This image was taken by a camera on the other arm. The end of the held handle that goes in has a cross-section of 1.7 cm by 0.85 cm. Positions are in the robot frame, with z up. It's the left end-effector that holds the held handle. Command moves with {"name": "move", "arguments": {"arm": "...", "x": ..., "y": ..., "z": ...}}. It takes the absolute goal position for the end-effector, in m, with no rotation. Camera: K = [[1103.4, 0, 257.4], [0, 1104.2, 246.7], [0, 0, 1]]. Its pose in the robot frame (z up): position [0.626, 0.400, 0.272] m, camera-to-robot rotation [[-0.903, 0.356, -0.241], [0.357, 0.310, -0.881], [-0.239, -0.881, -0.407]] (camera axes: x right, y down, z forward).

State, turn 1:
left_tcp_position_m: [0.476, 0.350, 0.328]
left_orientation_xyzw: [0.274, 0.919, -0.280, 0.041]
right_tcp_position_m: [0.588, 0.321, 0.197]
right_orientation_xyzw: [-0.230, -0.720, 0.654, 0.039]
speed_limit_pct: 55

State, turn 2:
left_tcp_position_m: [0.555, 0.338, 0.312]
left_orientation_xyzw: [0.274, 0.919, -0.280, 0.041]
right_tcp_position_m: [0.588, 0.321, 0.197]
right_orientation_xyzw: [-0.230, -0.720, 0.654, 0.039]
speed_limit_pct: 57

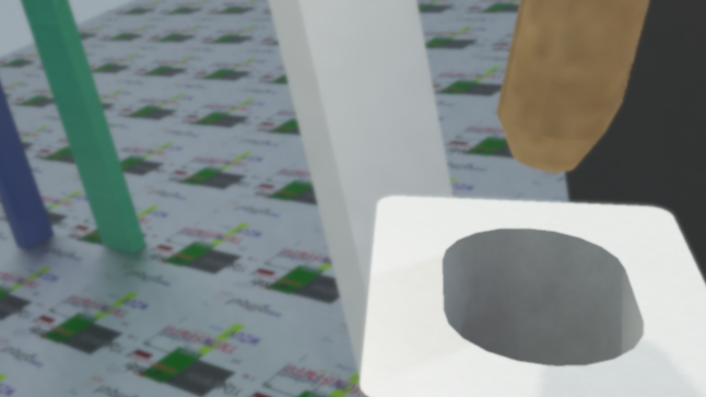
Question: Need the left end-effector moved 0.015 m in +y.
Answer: {"name": "move", "arguments": {"arm": "left", "x": 0.555, "y": 0.353, "z": 0.312}}
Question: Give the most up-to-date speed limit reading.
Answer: 57%
